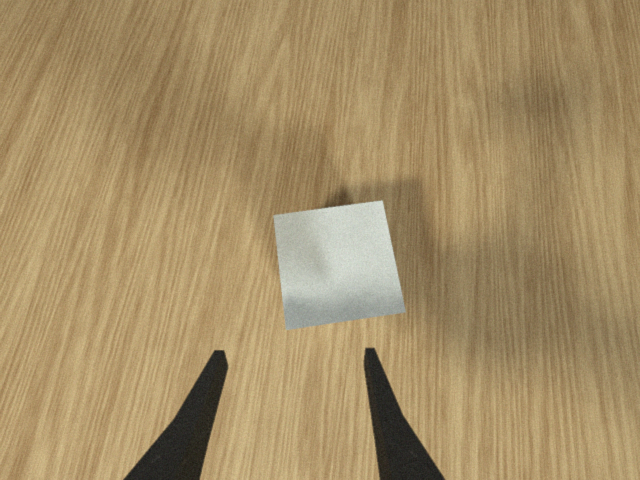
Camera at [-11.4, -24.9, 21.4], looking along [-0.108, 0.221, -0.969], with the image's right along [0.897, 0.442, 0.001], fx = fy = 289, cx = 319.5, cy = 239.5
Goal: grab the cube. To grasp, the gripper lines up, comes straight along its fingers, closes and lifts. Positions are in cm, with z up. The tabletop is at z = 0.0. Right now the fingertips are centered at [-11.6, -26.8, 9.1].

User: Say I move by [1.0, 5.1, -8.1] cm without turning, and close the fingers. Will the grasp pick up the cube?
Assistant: No.

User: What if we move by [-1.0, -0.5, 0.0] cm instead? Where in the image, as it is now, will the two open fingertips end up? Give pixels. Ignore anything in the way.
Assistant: [199, 358] and [336, 356]

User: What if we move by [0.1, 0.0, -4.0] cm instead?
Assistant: [250, 347] and [354, 345]

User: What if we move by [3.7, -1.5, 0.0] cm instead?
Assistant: [290, 444] and [437, 441]
